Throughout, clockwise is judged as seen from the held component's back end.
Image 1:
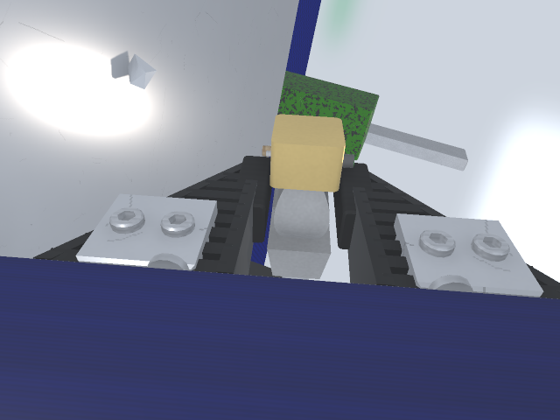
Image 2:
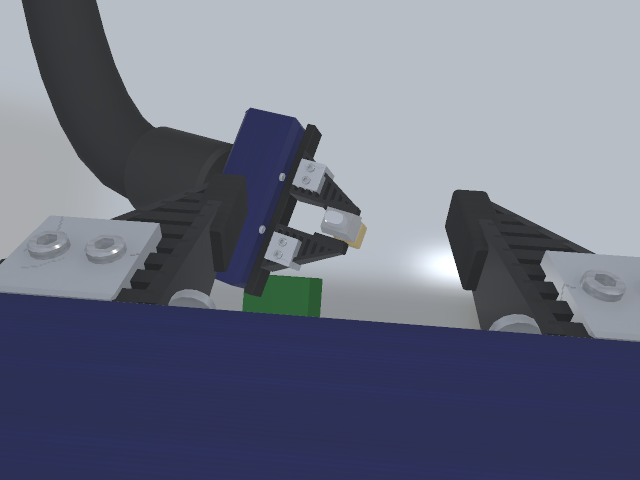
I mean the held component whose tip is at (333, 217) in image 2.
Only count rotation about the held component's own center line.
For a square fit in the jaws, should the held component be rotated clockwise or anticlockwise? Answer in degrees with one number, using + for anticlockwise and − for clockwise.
0

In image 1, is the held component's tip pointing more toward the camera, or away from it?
Away
